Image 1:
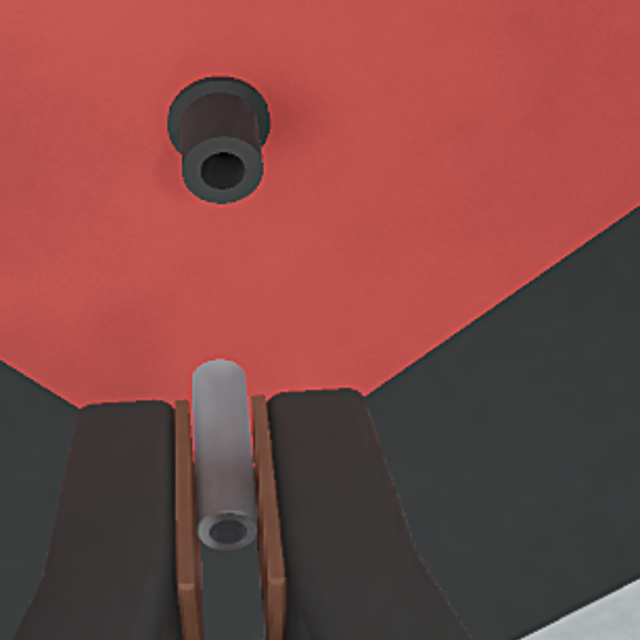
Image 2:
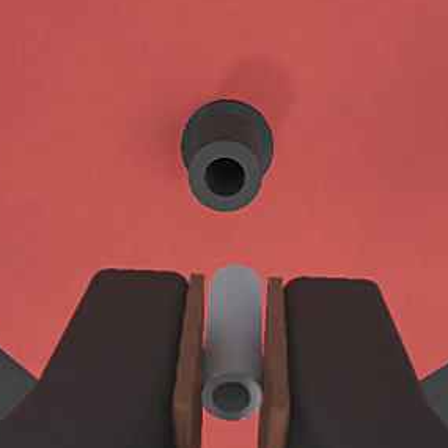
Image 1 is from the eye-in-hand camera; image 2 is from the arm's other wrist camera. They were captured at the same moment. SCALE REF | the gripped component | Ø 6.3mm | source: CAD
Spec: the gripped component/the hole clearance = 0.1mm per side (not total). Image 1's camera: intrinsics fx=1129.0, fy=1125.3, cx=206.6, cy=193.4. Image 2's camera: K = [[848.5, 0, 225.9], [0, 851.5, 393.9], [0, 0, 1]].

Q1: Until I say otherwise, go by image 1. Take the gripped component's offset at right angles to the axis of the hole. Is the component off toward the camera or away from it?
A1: away
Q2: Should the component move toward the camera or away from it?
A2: toward
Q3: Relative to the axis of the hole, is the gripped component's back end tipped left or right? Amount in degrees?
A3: 0°
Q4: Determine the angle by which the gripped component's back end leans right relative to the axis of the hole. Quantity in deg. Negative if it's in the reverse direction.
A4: 0
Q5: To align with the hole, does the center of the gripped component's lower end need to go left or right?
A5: right
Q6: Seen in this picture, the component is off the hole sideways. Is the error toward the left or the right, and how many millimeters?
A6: Toward the left, 2.4 mm
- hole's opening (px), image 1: [222, 171]
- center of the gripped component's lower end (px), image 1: [218, 379]
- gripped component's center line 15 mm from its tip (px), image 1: [224, 480]
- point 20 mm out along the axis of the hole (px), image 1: [230, 258]
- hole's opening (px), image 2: [225, 177]
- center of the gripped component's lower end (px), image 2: [235, 288]
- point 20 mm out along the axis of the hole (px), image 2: [220, 234]
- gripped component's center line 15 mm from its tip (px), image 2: [232, 359]
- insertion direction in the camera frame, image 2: [0.03, -0.60, 0.80]
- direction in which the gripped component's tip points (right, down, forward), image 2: [0.03, -0.60, 0.80]
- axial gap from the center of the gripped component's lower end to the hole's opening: 39.2 mm
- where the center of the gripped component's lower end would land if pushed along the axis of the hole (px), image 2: [240, 163]
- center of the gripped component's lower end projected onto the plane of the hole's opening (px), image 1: [206, 185]
